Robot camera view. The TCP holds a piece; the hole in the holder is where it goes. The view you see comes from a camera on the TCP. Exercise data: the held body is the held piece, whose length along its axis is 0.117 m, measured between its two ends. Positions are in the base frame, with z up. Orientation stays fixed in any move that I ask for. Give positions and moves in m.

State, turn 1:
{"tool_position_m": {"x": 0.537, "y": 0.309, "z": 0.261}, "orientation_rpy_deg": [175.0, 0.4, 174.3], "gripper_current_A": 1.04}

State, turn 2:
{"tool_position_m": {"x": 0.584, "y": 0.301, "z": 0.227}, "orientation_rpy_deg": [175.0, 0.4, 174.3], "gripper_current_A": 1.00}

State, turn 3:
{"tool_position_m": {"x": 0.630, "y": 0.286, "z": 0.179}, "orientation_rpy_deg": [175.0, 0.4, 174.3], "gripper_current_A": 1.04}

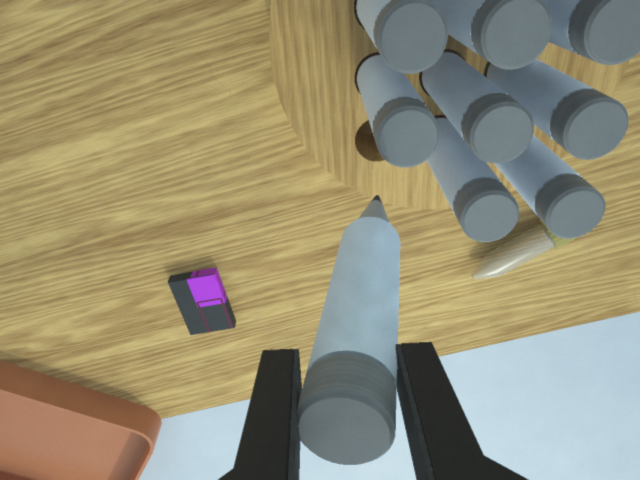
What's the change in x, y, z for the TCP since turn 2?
{"x": 0.046, "y": -0.015, "z": -0.048}
